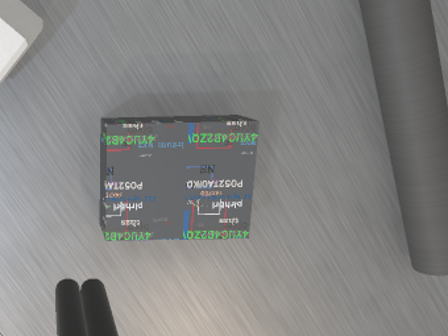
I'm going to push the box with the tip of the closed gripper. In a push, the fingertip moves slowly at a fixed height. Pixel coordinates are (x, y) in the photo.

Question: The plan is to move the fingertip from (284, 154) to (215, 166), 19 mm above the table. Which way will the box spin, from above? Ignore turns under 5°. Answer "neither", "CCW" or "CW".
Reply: neither
